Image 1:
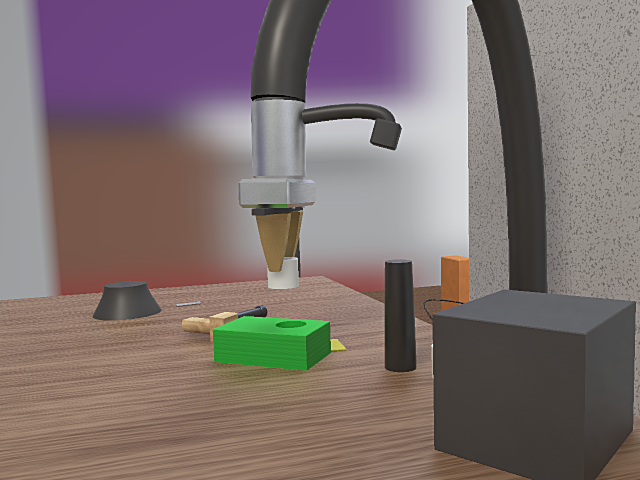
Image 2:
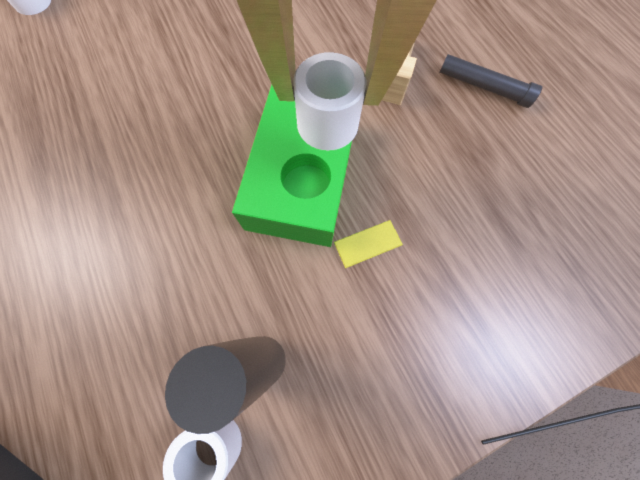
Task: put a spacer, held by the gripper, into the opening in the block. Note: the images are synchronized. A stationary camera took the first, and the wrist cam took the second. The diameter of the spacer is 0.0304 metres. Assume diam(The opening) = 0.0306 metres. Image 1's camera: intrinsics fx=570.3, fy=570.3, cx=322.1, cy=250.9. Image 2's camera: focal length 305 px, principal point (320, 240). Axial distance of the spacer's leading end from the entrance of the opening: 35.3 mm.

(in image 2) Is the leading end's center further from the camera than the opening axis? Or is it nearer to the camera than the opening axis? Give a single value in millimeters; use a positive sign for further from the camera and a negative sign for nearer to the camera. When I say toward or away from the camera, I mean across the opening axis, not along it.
+9.1
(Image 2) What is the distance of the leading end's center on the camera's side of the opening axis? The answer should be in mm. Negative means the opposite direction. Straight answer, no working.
-9.1
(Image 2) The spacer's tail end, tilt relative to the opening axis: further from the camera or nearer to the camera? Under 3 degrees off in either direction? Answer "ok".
ok
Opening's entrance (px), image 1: (291, 324)
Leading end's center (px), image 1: (283, 286)
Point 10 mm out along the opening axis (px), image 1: (290, 314)
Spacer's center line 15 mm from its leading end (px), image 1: (282, 271)
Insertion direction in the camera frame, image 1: [0.03, 0.99, 0.10]
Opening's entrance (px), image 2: (305, 175)
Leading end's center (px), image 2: (327, 124)
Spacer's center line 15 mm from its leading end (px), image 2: (328, 102)
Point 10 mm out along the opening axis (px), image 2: (305, 166)
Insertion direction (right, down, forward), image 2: [-0.01, 0.30, 0.95]
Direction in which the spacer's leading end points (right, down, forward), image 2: [-0.01, 0.30, 0.95]
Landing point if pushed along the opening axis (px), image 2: (325, 162)
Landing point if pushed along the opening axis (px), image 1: (284, 321)
